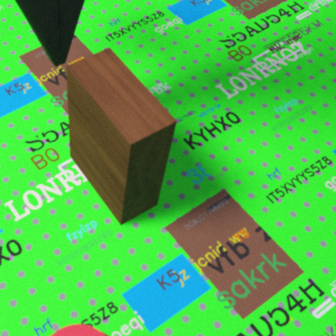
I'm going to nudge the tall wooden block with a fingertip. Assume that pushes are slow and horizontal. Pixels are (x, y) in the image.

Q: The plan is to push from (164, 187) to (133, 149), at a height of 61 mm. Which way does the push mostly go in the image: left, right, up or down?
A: up

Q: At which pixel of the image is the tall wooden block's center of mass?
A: (115, 141)

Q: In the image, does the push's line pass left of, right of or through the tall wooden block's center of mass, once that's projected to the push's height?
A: Through it

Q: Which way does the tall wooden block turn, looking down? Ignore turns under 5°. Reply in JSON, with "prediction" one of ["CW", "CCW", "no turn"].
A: {"prediction": "no turn"}
